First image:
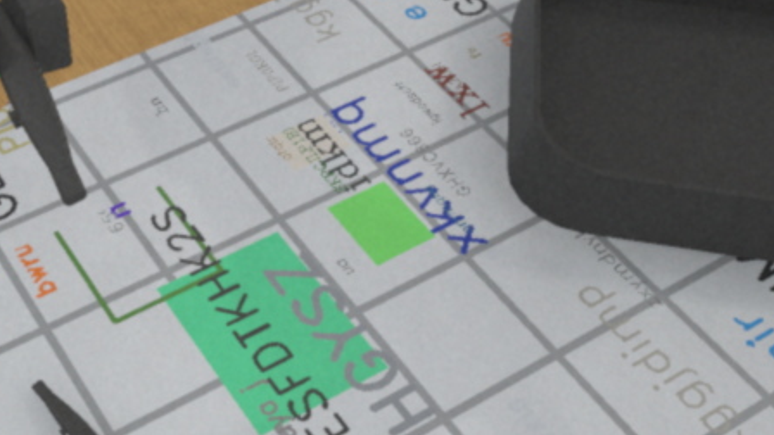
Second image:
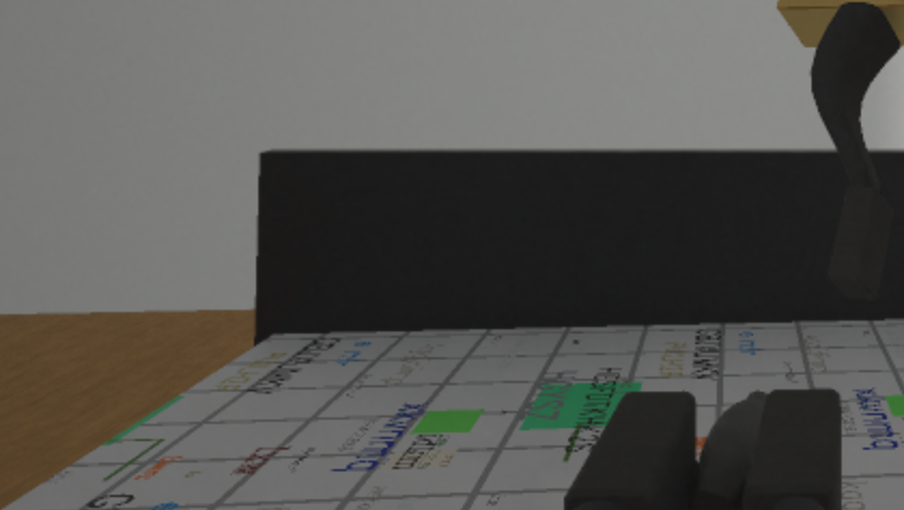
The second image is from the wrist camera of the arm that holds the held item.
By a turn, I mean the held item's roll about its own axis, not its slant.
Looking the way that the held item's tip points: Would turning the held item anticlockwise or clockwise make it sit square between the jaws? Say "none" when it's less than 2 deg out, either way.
anticlockwise
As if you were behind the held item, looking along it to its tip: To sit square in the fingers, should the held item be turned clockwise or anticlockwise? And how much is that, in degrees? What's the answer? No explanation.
17 deg anticlockwise
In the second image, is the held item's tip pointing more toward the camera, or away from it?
away
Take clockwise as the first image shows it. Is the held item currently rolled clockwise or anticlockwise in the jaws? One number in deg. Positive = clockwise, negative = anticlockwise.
-17
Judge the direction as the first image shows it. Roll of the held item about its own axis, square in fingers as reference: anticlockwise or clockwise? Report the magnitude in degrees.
17 deg anticlockwise
